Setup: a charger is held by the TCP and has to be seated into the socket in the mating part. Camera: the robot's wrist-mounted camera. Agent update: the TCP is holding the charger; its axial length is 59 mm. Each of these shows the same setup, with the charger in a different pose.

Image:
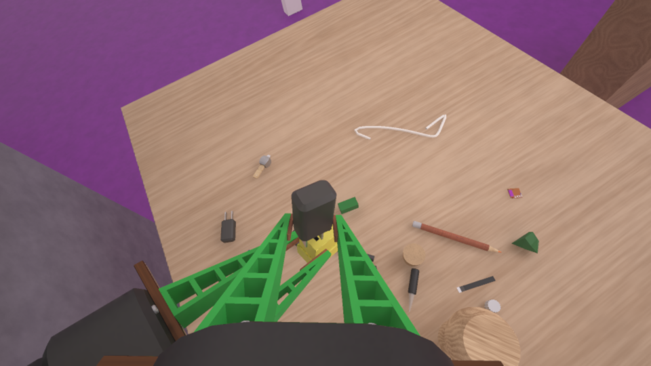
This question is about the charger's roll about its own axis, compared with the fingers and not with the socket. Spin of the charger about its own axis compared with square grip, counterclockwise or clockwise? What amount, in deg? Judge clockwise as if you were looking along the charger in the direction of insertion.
30° counterclockwise
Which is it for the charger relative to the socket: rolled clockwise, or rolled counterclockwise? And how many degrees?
13° clockwise
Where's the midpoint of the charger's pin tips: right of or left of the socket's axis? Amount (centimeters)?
0.6 cm left
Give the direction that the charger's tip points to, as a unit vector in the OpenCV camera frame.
[-0.05, 0.61, 0.79]
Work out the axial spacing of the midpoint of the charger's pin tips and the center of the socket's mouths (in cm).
0.4

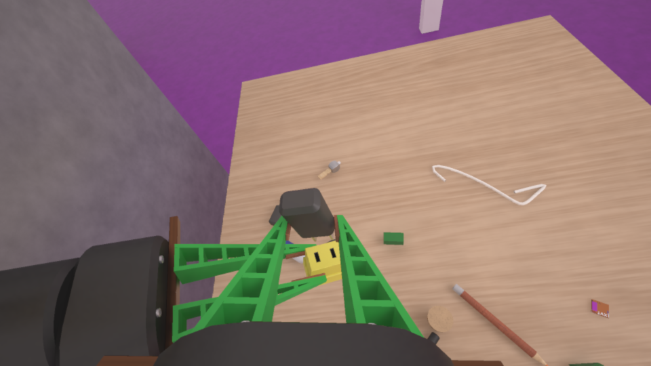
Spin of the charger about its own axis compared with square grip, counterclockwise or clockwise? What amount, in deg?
1° counterclockwise
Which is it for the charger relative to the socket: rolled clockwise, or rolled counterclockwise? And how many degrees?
17° clockwise
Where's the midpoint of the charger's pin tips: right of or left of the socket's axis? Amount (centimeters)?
0.2 cm left
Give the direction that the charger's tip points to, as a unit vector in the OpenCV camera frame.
[0.24, 0.51, 0.83]
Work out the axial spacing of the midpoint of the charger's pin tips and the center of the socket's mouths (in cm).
1.9

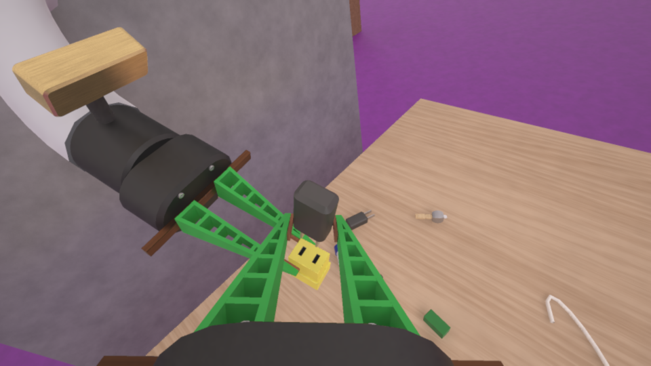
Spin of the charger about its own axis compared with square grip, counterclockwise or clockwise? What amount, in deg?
29° clockwise
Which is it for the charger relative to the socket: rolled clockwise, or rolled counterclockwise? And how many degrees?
0°
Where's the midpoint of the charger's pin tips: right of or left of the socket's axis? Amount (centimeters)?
0.1 cm right
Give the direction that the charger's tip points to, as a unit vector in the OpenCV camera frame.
[-0.10, 0.59, 0.80]
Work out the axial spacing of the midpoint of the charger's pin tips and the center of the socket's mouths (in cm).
2.4

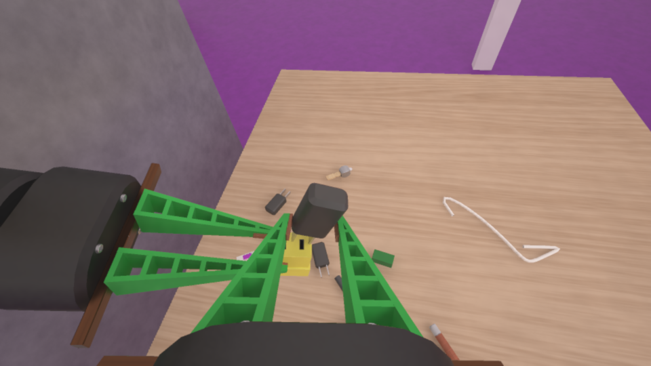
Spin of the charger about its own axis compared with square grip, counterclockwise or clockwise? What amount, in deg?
0°
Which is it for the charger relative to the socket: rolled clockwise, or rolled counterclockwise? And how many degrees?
3° clockwise
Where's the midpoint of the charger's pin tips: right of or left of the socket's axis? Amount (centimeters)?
0.5 cm right
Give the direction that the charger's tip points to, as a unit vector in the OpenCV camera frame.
[-0.35, 0.58, 0.74]
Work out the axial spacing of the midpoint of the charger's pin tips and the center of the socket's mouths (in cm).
0.3

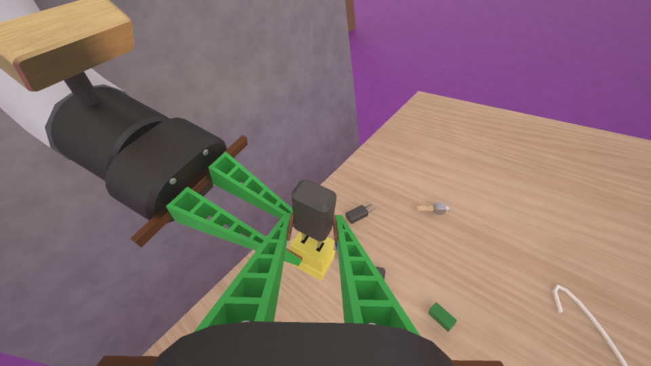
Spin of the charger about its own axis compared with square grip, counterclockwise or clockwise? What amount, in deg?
28° clockwise
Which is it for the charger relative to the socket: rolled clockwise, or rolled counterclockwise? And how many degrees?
0°
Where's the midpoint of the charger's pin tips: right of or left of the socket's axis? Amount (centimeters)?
0.0 cm
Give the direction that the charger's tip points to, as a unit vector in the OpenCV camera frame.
[-0.05, 0.61, 0.79]
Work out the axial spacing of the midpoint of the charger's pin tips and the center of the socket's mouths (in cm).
0.3

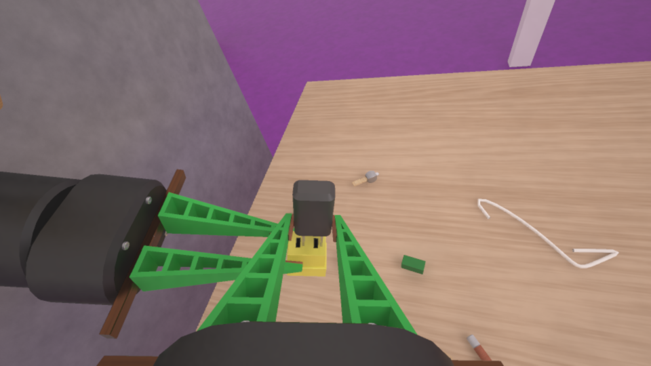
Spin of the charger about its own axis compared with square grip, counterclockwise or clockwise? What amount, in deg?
0°
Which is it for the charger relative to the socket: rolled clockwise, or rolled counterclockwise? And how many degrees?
0°
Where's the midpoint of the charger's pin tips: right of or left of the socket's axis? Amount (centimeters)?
0.4 cm right
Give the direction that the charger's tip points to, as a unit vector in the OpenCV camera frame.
[-0.05, 0.69, 0.72]
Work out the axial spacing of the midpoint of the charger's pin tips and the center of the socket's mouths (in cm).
0.0

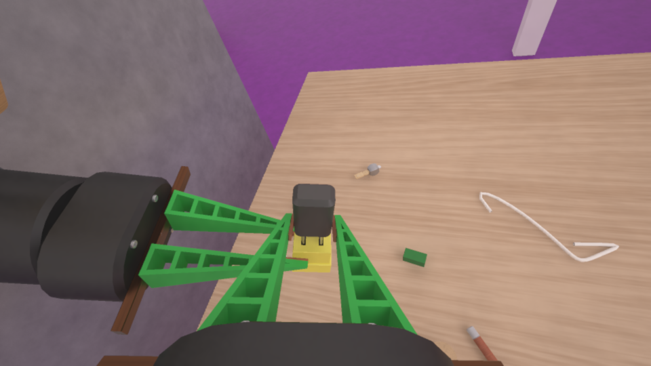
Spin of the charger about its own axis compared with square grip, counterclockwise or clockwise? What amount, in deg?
0°
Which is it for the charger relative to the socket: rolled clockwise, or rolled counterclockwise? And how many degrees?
0°
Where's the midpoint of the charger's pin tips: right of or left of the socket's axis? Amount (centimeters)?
0.0 cm
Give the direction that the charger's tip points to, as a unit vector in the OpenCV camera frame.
[-0.05, 0.61, 0.79]
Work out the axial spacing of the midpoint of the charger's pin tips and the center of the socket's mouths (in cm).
0.0
